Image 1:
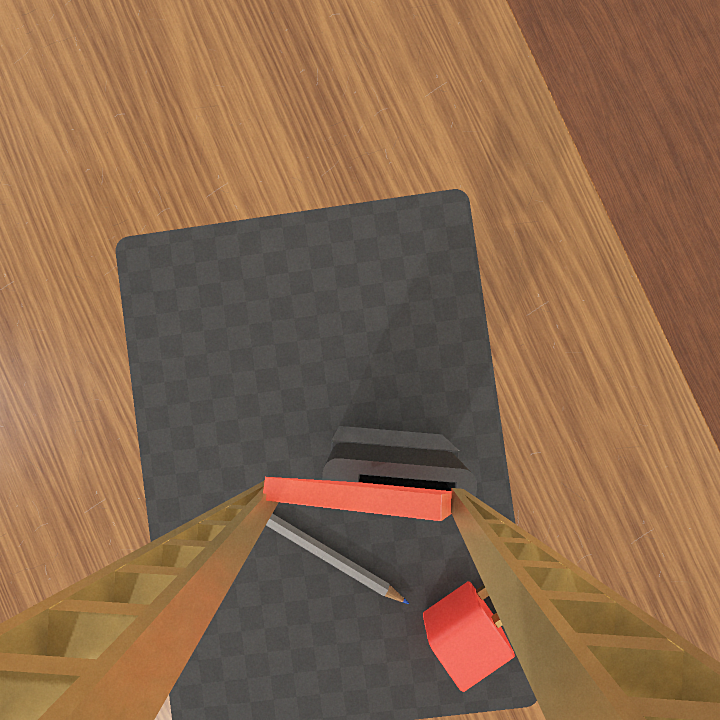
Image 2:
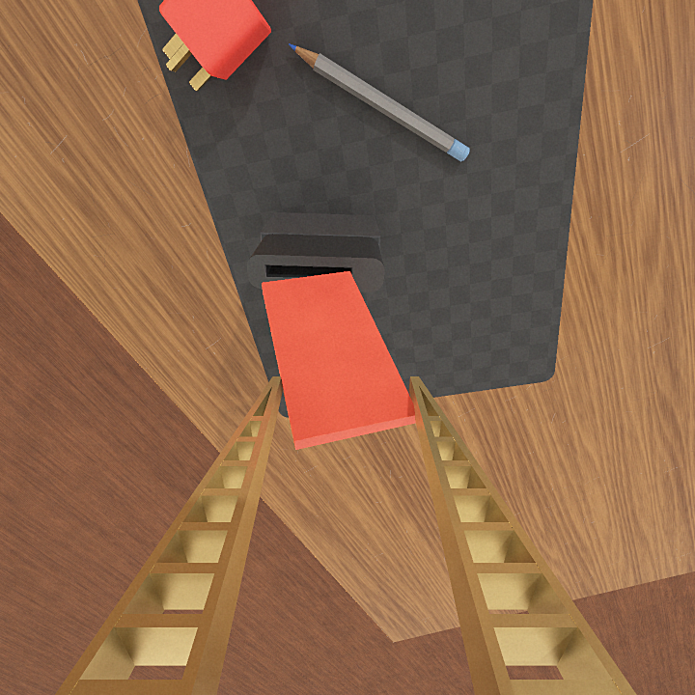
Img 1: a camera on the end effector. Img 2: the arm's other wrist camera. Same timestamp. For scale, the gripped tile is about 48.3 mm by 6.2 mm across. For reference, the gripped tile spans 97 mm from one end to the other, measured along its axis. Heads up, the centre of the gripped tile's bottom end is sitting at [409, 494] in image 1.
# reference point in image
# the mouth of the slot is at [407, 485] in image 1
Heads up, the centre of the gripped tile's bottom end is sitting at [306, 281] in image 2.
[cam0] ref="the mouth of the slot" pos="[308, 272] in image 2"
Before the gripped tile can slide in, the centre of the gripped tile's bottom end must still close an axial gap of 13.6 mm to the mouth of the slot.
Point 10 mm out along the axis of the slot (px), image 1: [408, 491]
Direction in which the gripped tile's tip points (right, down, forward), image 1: [0.28, 0.29, 0.91]
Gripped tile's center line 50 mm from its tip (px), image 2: [328, 345]
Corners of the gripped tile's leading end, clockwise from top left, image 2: [261, 282], [349, 270], [349, 280], [262, 291]
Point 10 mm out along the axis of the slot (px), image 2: [307, 278]
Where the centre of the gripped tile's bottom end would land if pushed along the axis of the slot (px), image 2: [308, 272]
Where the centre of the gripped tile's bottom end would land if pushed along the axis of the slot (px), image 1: [407, 485]
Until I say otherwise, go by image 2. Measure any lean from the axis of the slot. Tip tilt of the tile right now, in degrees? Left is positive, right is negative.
+19°
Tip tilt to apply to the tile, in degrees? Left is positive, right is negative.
-19°
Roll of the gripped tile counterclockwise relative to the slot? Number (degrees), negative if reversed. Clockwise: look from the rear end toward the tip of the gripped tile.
2
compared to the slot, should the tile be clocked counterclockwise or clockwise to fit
clockwise
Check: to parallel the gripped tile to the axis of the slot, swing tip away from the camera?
Yes
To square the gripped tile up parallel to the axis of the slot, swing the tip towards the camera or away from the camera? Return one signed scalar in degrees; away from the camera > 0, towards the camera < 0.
11
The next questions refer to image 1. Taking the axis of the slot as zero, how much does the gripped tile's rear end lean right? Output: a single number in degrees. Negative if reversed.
-9
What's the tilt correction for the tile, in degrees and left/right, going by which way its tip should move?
9° left
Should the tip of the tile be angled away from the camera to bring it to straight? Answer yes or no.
no
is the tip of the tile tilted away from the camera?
yes
